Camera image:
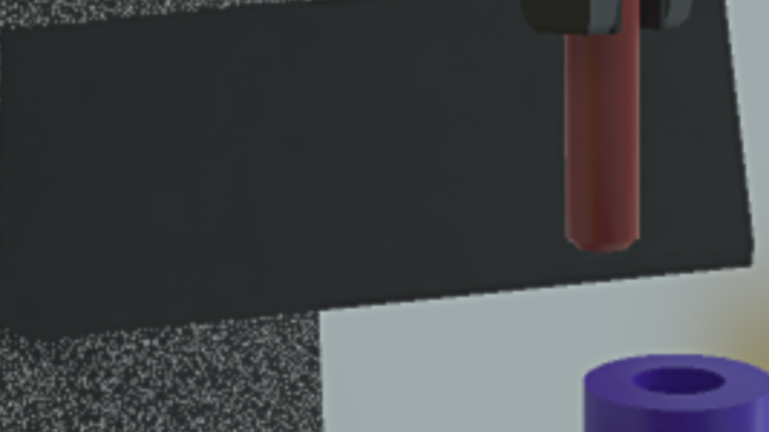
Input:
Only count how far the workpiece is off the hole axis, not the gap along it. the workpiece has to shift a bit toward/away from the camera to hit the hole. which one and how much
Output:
toward, 27.2 mm
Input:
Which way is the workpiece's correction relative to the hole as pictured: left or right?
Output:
Right
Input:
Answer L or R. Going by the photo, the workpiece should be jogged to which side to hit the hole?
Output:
R
